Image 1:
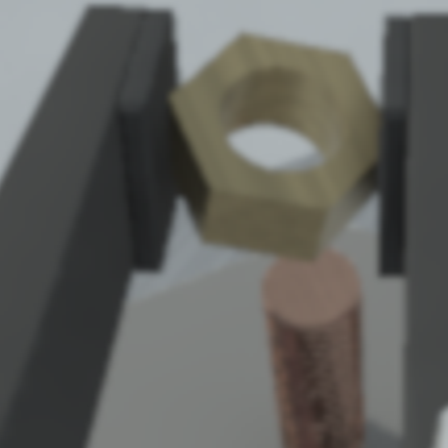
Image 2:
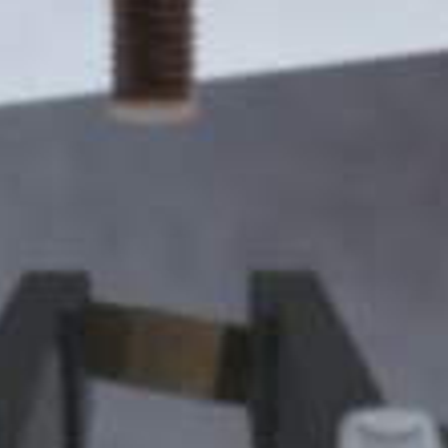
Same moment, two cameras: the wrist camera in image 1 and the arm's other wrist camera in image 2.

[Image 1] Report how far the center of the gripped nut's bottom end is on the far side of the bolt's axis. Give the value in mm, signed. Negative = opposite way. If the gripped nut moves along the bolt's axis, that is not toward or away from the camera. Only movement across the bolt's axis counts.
-1.7

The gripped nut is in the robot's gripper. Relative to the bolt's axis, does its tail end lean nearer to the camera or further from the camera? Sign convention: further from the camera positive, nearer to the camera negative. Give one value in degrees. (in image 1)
-2

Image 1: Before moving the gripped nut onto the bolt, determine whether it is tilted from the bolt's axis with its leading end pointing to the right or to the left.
left

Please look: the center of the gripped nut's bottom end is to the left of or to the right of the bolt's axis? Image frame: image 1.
left

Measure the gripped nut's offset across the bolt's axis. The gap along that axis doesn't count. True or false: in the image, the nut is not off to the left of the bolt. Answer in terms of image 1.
False
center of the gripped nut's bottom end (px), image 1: (269, 175)
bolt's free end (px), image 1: (311, 285)
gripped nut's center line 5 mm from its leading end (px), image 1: (277, 142)
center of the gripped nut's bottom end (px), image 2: (177, 313)
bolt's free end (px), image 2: (153, 114)
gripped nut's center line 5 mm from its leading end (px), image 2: (168, 359)
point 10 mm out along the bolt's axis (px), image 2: (153, 206)
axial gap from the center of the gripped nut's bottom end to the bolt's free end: 21.8 mm
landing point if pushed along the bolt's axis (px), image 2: (177, 110)
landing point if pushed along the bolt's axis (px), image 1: (283, 303)
